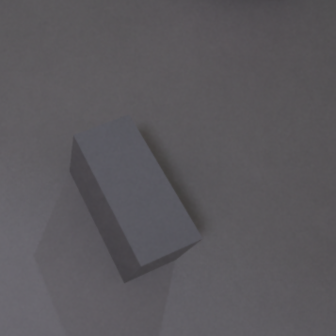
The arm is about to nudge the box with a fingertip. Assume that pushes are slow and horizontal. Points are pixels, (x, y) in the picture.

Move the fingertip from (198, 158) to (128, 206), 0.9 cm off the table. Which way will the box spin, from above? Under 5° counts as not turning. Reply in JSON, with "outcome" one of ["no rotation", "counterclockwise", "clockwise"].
{"outcome": "no rotation"}
